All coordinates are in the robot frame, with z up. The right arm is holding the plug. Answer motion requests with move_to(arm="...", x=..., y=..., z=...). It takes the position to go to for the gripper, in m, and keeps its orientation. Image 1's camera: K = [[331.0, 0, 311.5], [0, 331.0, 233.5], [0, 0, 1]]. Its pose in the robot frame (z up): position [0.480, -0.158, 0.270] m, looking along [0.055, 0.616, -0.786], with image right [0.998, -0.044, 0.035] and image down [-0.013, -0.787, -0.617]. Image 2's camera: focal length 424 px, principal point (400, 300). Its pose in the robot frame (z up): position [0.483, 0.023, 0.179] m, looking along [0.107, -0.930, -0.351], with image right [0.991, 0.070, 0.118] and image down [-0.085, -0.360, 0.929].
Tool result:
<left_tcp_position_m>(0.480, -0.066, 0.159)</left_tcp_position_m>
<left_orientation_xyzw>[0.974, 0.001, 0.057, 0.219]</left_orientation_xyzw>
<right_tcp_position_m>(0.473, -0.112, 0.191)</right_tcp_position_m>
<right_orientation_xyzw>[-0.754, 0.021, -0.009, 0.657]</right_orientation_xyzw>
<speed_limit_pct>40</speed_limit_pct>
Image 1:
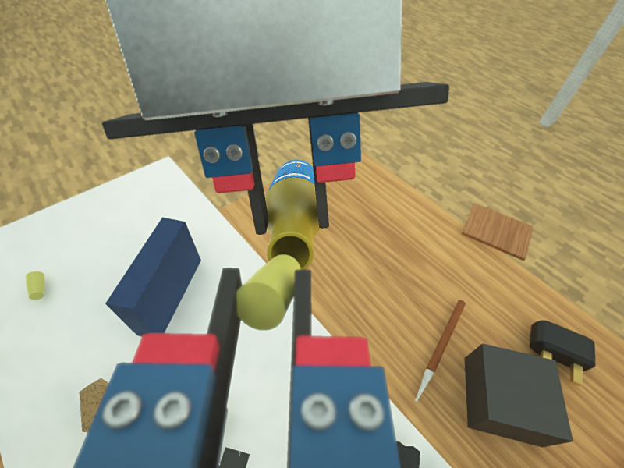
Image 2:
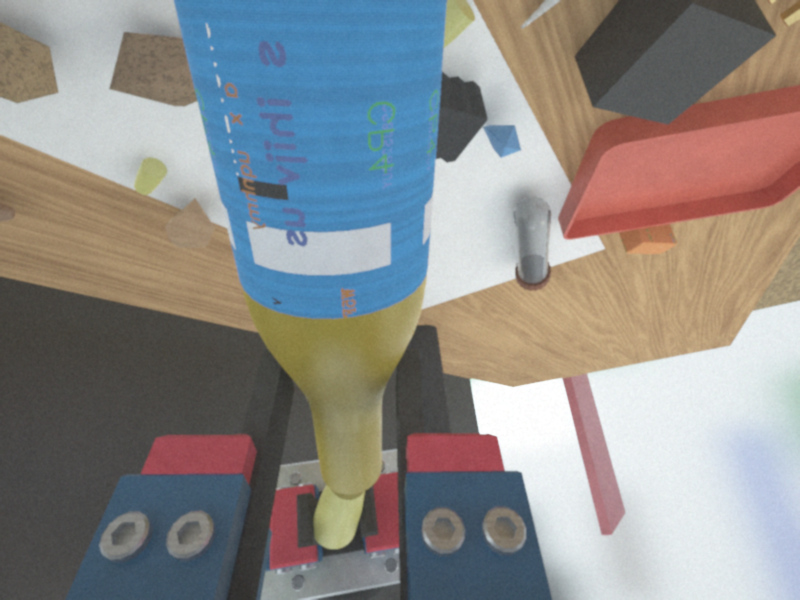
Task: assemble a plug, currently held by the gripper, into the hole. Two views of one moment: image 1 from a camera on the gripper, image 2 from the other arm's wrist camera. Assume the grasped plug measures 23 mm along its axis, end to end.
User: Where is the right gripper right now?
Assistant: (0.473, -0.112, 0.191)
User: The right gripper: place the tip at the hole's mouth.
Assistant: move_to(arm="right", x=0.475, y=-0.103, z=0.187)
